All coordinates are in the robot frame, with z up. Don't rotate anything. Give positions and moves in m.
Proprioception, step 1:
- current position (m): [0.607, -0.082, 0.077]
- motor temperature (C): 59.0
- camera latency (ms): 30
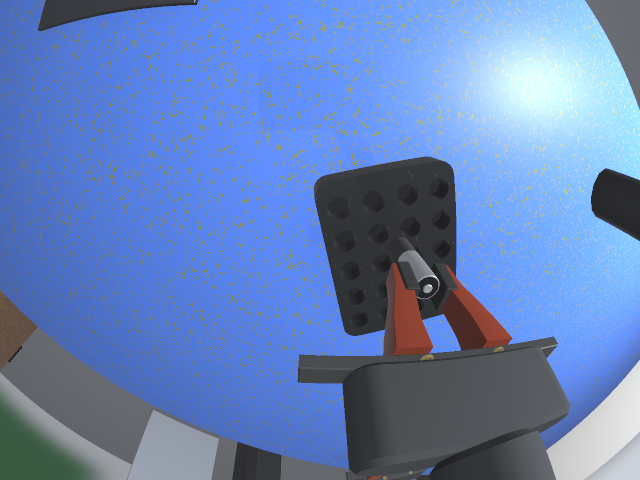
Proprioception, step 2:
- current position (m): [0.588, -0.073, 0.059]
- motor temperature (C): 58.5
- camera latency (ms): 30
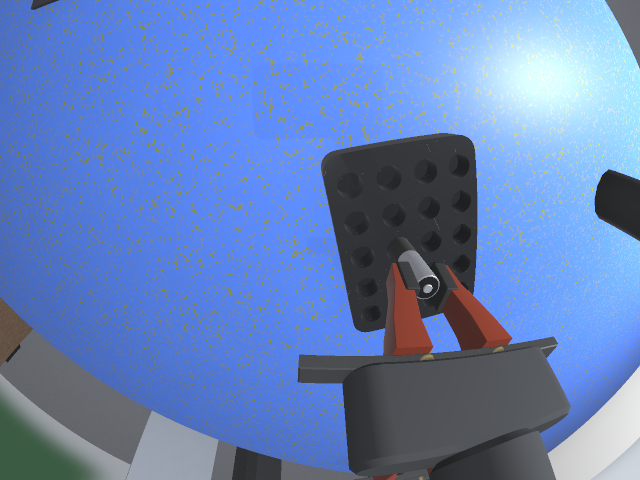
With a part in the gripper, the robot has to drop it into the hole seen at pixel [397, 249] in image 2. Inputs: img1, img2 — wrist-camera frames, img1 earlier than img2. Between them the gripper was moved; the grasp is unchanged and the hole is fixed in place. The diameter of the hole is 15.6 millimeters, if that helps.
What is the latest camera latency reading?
30 ms

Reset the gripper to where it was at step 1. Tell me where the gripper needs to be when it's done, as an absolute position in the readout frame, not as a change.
[0.607, -0.082, 0.077]

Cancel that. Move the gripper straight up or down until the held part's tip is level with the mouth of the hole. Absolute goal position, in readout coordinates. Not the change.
[0.588, -0.073, 0.059]
